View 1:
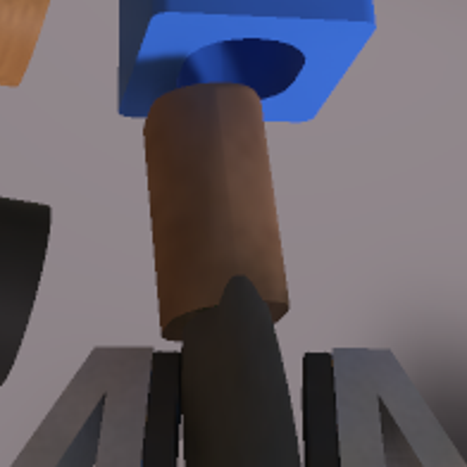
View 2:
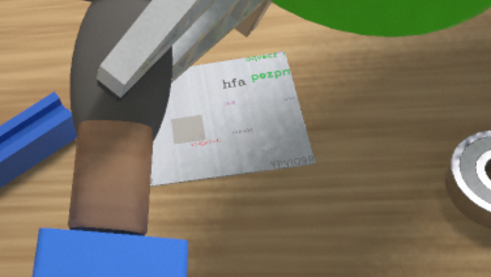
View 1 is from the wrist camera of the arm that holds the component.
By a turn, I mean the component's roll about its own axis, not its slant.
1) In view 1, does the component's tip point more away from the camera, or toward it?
away
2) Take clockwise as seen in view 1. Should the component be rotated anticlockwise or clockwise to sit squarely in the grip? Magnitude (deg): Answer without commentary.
anticlockwise, 11.8°
